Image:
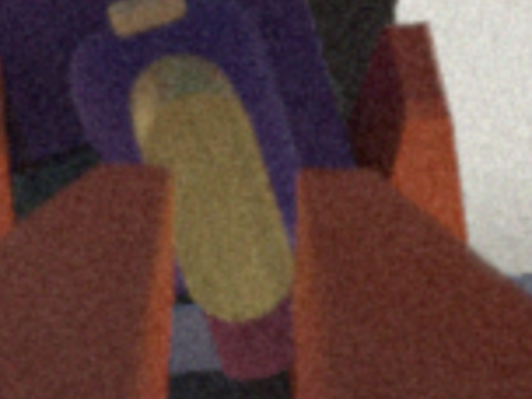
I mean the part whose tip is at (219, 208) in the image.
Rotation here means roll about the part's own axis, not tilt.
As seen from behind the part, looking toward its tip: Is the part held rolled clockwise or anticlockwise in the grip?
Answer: clockwise
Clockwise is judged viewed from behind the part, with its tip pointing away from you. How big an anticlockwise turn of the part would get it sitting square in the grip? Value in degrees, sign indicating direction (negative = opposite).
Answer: 14.6
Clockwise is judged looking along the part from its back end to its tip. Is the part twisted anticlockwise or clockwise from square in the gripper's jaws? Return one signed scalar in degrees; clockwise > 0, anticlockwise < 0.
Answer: 14.6
